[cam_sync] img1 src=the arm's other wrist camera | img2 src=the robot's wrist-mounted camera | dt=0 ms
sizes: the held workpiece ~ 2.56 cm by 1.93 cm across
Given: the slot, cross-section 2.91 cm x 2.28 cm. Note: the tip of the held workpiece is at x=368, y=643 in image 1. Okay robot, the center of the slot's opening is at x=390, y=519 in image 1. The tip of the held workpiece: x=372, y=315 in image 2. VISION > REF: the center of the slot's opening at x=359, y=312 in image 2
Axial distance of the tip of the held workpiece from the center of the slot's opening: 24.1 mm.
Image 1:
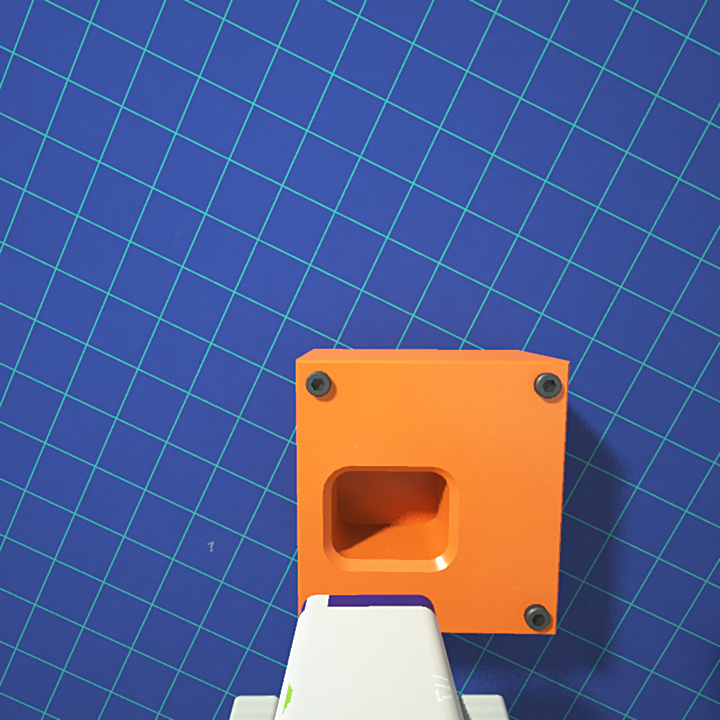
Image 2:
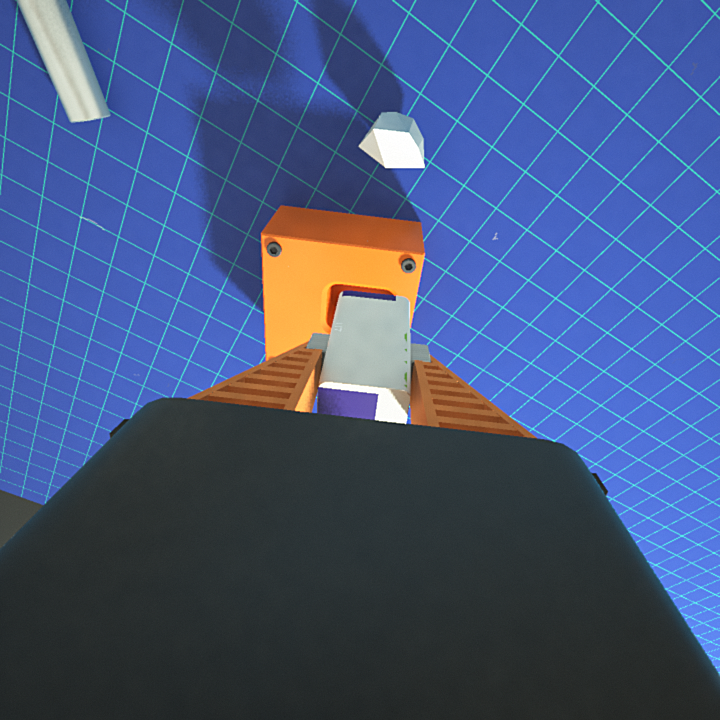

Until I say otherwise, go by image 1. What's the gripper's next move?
Tilt the held workpiece's tail end 3° farther from the camera, pivoting on its tip. Shift the held workpiece 6 mm right and 13 mm closer to the camera. Then guide it straight in.

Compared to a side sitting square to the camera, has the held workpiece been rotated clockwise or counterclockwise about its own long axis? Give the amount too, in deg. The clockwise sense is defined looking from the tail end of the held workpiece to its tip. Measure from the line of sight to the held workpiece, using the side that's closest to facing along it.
0°
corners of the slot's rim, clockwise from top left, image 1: x=330, y=473, x=451, y=474, x=449, y=564, x=331, y=563
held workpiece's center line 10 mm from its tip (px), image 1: x=368, y=683
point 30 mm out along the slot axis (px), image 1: x=399, y=597
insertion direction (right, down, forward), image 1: [0.02, -0.10, 1.00]
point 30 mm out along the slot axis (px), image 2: x=353, y=352
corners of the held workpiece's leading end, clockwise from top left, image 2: x=339, y=288, x=411, y=296, x=403, y=340, x=337, y=333
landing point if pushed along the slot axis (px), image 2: x=375, y=286
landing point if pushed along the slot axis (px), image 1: x=367, y=571
